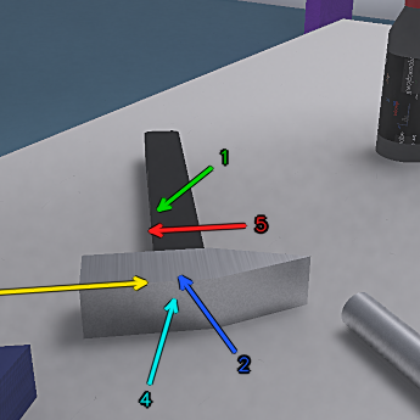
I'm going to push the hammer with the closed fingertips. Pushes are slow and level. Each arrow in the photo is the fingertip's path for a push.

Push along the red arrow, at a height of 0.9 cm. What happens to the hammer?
It slides, and turns counterclockwise by about 30° (seen from above).
